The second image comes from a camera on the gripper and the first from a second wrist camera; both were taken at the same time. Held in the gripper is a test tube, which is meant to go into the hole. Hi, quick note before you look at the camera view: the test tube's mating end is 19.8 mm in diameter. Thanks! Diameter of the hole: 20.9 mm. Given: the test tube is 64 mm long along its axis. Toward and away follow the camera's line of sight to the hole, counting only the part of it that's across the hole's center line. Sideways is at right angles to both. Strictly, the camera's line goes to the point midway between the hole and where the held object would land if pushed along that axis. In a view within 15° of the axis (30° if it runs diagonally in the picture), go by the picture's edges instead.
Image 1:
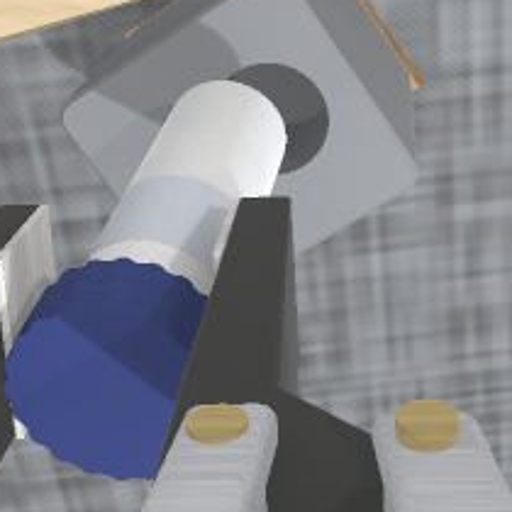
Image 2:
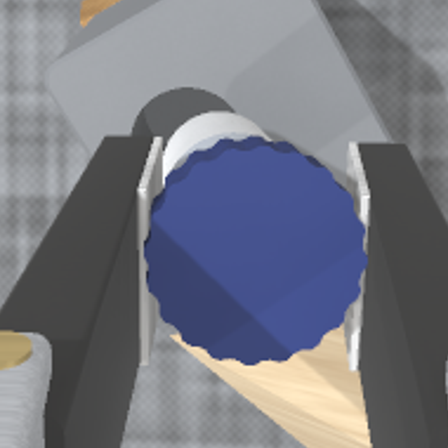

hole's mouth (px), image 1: [269, 119]
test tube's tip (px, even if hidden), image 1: [228, 131]
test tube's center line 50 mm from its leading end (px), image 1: [144, 320]
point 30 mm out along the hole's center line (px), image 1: [247, 184]
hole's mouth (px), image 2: [188, 143]
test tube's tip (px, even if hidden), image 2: [219, 168]
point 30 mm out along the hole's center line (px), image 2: [179, 196]
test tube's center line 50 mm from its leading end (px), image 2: [245, 230]
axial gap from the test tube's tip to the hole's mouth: 9.9 mm
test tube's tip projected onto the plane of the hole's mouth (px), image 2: [219, 152]
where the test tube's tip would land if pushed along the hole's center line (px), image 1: [236, 112]
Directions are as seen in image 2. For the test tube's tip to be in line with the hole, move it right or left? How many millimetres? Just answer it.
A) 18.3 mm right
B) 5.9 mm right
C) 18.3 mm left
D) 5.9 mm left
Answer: D
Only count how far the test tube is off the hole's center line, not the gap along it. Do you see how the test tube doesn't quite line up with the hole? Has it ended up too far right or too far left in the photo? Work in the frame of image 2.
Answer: It's ended up too far right.
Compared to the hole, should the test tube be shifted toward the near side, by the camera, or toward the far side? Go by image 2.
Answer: Toward the near side, 1.0 mm.
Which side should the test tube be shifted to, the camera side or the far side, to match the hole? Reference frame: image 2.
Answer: The camera side, 1.0 mm.
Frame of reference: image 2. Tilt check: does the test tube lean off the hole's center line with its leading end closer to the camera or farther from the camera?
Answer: farther
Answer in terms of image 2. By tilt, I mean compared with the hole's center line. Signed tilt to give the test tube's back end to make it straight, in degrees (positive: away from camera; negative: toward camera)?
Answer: +9°
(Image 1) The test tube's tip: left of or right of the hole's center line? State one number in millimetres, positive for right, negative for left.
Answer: -5.9
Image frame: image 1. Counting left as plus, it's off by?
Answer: 5.9 mm
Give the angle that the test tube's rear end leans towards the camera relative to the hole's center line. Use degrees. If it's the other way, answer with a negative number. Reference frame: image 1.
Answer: -9
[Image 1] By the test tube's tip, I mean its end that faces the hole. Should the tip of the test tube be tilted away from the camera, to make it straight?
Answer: Yes
